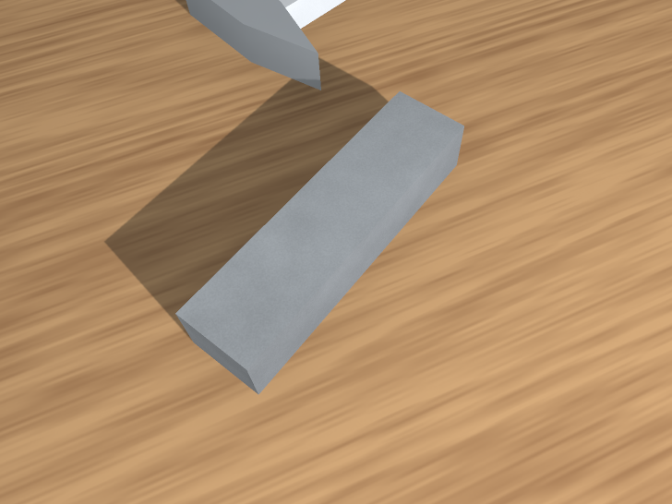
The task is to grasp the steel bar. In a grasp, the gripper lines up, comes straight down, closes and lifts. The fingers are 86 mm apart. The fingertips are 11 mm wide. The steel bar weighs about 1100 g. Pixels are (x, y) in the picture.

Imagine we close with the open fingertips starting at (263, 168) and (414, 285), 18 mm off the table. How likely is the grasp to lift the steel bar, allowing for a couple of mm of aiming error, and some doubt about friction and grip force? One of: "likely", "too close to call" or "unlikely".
likely
